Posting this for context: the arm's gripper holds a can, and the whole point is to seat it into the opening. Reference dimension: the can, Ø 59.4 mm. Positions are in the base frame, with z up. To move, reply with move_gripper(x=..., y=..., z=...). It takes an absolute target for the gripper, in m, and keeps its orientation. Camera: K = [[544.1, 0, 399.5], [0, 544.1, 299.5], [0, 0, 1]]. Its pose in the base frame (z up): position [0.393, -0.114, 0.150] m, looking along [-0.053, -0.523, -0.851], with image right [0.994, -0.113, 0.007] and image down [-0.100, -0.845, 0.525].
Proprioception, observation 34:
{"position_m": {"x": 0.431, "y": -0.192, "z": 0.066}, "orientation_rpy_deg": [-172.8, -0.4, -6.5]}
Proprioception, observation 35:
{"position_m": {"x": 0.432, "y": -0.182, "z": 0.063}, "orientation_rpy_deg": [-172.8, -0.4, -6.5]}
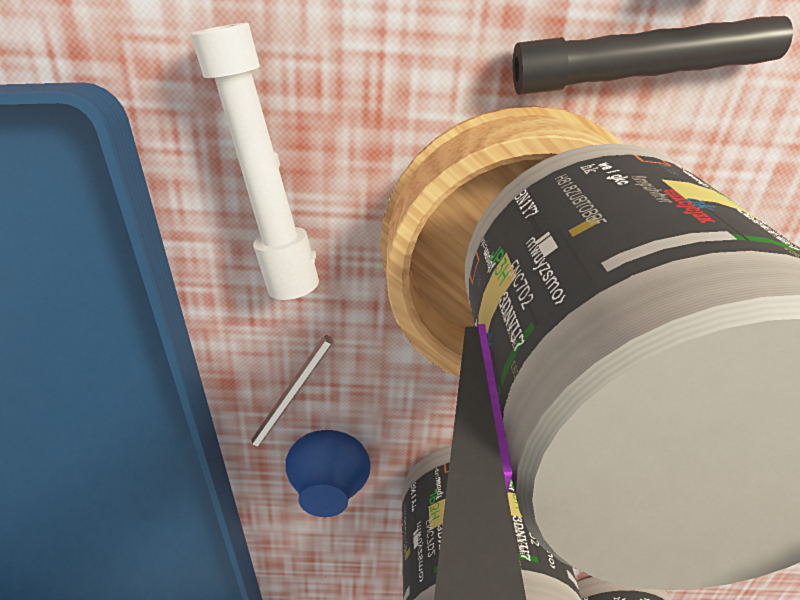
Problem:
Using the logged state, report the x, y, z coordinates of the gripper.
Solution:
{"x": 0.432, "y": -0.182, "z": 0.063}

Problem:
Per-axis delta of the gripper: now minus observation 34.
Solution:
{"x": 0.001, "y": 0.010, "z": -0.003}

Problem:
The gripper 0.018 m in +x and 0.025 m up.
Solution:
move_gripper(x=0.450, y=-0.182, z=0.088)

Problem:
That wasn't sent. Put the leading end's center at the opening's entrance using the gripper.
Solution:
move_gripper(x=0.420, y=-0.190, z=0.054)
